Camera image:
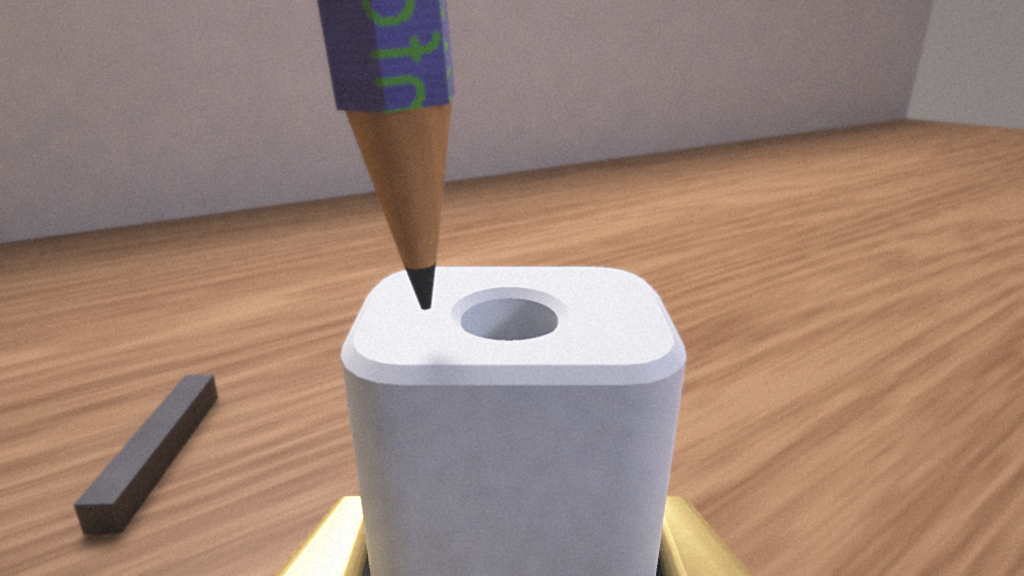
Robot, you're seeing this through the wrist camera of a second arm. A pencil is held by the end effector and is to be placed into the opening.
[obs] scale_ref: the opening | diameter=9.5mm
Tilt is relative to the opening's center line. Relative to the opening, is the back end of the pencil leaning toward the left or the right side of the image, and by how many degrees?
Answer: Toward the left side, 3 degrees

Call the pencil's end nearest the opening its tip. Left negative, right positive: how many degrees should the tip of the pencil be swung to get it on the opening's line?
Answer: -3°

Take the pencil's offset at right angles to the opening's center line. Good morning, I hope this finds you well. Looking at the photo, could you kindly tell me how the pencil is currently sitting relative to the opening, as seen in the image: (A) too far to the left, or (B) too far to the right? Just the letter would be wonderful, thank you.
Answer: A

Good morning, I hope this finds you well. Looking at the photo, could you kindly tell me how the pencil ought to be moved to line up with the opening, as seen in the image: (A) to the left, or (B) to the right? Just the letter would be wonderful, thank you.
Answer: B

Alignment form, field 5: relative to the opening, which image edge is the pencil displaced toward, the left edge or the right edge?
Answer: Left edge

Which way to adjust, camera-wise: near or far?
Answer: Far.

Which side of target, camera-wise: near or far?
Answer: Near.
